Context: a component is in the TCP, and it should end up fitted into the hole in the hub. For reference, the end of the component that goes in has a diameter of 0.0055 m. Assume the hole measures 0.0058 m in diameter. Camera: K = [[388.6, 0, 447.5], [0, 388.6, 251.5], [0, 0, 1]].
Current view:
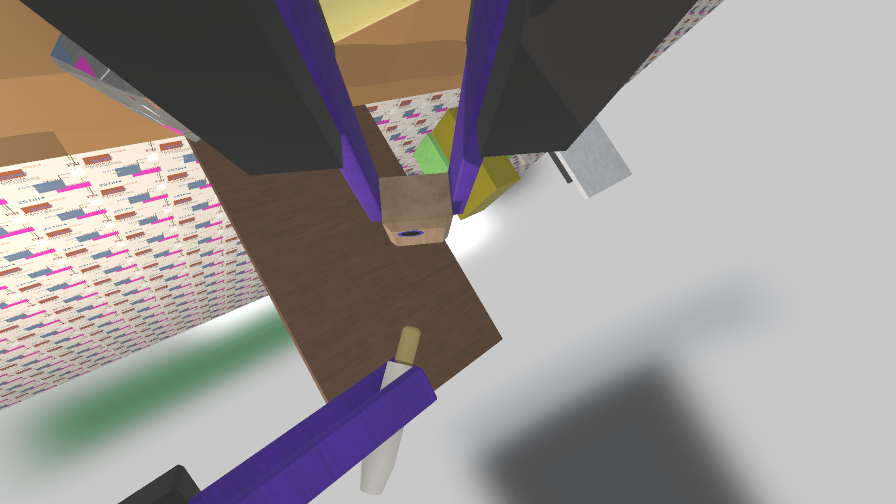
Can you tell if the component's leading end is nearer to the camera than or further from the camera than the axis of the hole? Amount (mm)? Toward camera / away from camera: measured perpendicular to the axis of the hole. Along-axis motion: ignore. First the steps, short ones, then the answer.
Tip at (412, 327), hole at (410, 233)
Gap along the axis ≈ 28.1 mm
Pushed straight in, it lands at (404, 236)
Its miss has a component of 2.5 px further from the camera
Scale that way ≈ 0.67 px/mm
Offset = 2.5 / 0.67 = 3.7 mm
So: 3.7 mm further

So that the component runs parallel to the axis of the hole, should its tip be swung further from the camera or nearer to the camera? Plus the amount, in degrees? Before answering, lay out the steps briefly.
If it were straight, the component would be seen about 92° from end-on
It's seen about 84° from end-on
Its rear end leans 92 - 84 = 8° nearer to the camera, so its tip points further from the camera
So: 8 degrees nearer
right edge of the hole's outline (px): (420, 232)
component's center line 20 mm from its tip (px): (394, 396)
